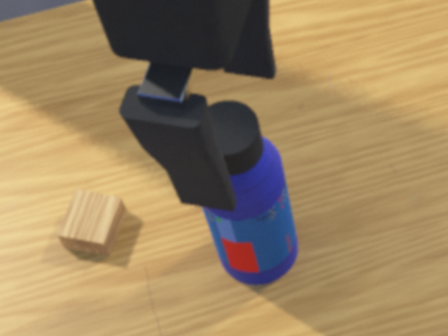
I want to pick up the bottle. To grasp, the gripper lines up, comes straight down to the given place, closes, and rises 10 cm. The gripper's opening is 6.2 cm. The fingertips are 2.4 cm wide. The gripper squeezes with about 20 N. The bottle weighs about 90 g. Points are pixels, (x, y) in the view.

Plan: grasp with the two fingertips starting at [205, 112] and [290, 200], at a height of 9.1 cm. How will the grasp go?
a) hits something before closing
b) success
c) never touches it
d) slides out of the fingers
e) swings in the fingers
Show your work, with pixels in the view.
Way in: clear.
The fingers overlap it by 2.3 cm from their tips.
Width at the pads: 3.0 cm
Once gripped, the pads press on it about 15° from head-on.
Weight: about 90 g
Center of mass: [245, 200], 0.4 cm horizontally from the middle of where it's gripped
The pads can hold that.
Answer: b
